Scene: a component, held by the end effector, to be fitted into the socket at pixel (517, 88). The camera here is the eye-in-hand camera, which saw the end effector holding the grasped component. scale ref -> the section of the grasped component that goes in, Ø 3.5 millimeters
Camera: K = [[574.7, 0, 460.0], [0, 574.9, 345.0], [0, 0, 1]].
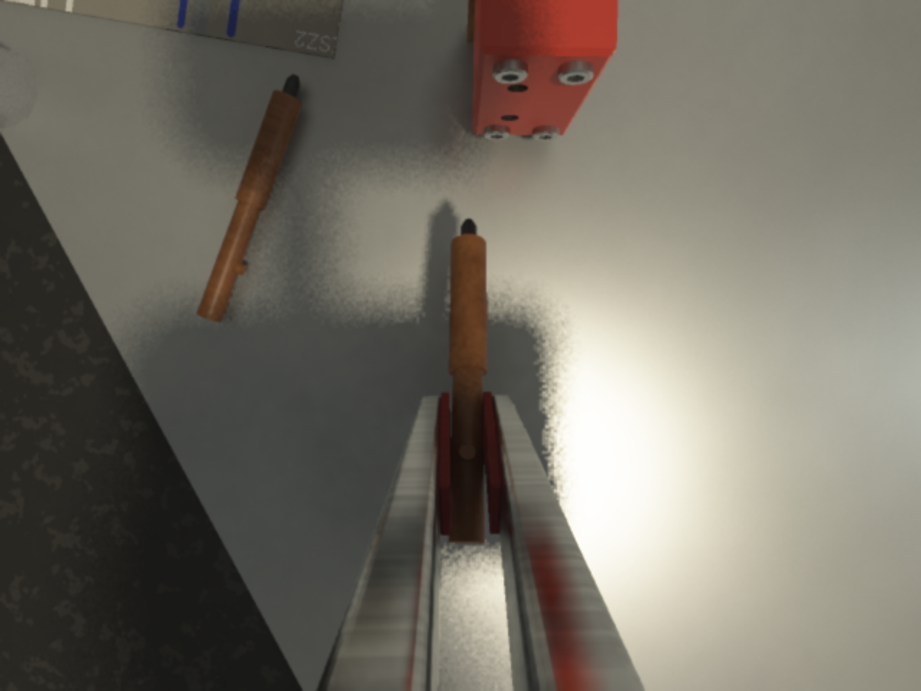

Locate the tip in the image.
[468, 220]
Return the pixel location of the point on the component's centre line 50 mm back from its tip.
[467, 456]
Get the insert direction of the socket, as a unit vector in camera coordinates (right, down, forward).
[0.01, -1.00, -0.06]
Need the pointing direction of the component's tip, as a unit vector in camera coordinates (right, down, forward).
[0.01, -0.92, 0.38]
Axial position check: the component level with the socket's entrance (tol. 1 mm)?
no
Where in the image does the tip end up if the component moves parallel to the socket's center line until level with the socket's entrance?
[470, 109]
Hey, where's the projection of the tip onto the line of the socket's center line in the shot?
[515, 212]
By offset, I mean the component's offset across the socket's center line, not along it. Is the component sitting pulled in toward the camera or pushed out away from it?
Pushed out away from the camera, 11.3 mm.
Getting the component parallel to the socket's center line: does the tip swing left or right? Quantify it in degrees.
right, 1°
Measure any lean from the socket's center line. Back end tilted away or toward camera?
toward
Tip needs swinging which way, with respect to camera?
Toward the camera.
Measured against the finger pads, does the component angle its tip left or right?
right
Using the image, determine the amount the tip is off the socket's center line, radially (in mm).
14.7 mm
